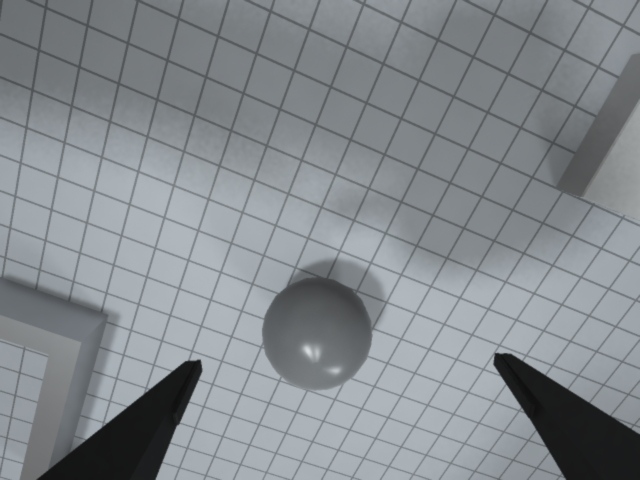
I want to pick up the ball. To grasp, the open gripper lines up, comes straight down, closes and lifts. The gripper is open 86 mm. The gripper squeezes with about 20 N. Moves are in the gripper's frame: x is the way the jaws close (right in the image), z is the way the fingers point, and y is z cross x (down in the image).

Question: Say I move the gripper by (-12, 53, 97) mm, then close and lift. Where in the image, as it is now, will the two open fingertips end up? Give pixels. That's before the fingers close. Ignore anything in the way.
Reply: (241, 335) and (391, 332)

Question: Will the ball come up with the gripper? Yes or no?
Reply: Yes

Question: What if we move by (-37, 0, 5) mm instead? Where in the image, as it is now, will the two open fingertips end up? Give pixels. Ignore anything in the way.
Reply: (88, 356) and (365, 350)
